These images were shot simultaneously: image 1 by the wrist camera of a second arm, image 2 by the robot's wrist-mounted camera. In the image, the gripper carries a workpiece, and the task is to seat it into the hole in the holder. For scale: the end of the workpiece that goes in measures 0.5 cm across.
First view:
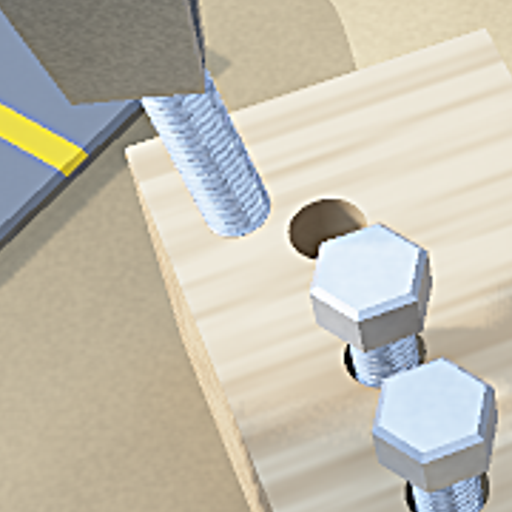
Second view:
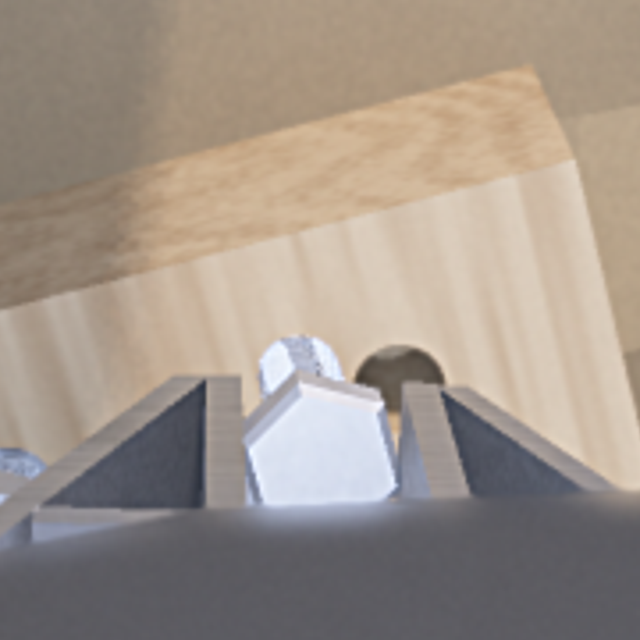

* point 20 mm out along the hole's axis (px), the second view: (420,505)
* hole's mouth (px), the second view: (399,389)
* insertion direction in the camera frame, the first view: [0.00, 0.61, 0.79]
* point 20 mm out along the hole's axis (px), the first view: (290,57)
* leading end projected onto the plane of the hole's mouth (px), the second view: (293,312)
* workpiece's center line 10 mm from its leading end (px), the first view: (194,124)
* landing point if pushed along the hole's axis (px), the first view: (264,309)
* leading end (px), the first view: (239,212)
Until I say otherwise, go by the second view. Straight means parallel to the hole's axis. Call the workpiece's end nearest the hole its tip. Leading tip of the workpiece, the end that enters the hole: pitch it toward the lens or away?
Toward the lens
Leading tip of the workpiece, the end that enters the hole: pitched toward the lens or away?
Away
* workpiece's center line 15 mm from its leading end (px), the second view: (311,424)
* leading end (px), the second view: (298,374)
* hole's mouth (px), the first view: (327,229)
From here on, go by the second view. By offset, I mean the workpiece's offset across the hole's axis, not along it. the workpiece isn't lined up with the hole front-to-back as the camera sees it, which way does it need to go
back, away from the camera
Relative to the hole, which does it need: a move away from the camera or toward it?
away
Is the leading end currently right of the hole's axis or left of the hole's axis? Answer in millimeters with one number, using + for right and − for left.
-6
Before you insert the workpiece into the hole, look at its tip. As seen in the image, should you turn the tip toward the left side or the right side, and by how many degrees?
The right side, 2 degrees
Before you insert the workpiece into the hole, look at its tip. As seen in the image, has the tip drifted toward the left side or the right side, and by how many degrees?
The left side, 2 degrees
